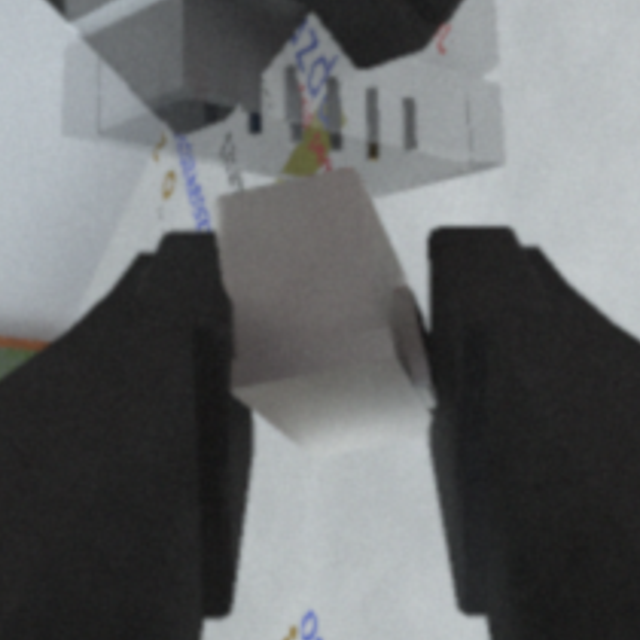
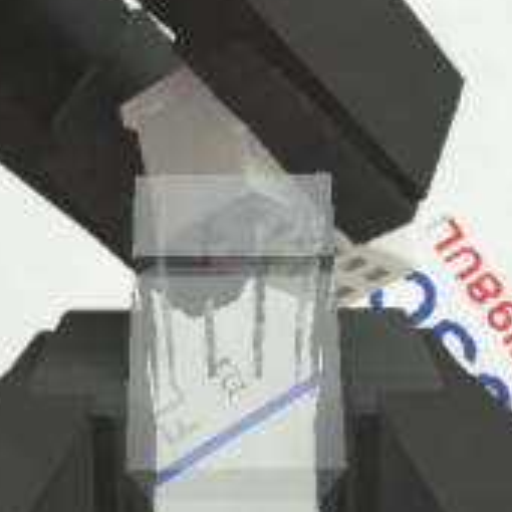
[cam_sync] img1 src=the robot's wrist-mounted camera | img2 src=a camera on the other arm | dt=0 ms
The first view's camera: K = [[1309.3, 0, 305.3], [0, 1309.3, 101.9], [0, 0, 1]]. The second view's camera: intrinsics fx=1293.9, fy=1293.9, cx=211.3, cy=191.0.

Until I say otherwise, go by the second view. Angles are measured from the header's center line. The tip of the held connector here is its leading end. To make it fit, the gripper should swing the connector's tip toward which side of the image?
Left
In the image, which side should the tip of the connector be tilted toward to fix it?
Left
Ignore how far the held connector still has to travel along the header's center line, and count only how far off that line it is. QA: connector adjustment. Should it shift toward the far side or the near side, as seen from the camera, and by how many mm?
Near side, 8 mm
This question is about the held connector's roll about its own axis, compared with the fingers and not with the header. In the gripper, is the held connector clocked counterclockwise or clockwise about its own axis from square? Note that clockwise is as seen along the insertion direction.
Counterclockwise
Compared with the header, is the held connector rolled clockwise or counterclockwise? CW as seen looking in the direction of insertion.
Clockwise
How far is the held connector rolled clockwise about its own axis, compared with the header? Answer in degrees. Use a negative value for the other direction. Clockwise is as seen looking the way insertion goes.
37
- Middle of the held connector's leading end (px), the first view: (318, 239)
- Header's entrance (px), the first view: (294, 151)
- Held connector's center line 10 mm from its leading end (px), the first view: (339, 359)
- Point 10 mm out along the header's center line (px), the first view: (296, 283)
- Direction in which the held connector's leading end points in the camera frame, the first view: [-0.16, -0.89, 0.43]
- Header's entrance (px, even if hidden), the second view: (233, 268)
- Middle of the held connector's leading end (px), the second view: (298, 257)
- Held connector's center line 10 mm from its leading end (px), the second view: (274, 166)
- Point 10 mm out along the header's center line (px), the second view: (232, 166)
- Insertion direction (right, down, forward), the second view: [0.00, 0.87, -0.49]
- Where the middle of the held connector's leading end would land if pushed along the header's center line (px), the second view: (300, 305)
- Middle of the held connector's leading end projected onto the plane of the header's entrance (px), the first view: (317, 181)
